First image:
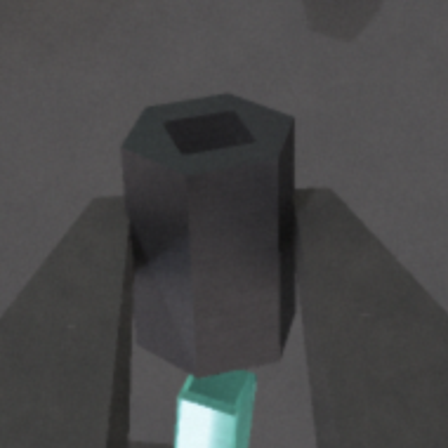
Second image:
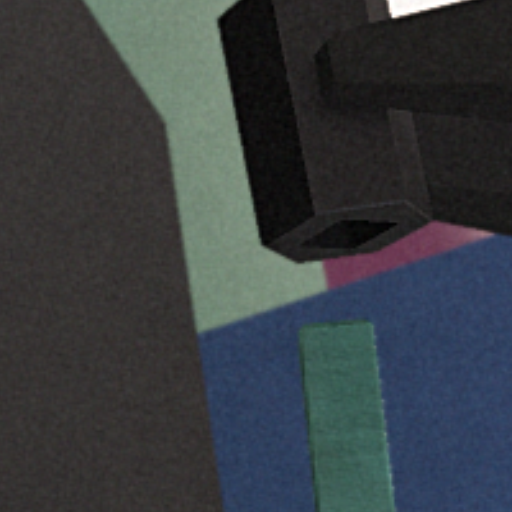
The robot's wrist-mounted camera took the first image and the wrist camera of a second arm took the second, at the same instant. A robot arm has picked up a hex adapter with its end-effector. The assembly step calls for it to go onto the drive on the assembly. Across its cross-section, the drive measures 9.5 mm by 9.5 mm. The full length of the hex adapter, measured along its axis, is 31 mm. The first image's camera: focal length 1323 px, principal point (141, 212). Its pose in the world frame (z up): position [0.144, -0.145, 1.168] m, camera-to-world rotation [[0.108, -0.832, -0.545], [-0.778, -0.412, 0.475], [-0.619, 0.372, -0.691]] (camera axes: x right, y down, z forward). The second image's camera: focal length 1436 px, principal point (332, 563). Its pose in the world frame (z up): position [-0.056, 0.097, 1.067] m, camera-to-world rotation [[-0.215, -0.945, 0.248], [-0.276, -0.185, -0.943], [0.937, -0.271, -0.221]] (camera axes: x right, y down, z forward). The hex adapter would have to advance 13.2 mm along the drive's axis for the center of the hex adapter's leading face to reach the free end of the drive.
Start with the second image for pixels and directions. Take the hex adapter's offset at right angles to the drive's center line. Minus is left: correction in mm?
-3 mm
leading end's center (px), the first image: (216, 329)
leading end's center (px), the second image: (348, 234)
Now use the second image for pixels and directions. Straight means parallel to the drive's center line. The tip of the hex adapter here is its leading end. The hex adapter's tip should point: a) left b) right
a
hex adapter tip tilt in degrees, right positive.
5
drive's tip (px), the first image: (218, 381)
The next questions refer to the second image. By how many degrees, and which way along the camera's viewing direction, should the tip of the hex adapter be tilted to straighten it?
9° toward the camera
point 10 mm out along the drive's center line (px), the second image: (326, 260)
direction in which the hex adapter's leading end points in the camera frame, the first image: [0.06, 0.86, 0.51]
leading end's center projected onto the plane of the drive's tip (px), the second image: (359, 329)
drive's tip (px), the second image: (334, 332)
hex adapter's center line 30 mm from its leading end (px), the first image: (208, 139)
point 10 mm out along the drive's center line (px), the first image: (223, 332)
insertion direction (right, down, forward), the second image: [0.10, 0.97, -0.22]
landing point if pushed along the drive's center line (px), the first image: (210, 395)
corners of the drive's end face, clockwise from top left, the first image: (202, 356), (252, 371), (235, 407), (184, 391)
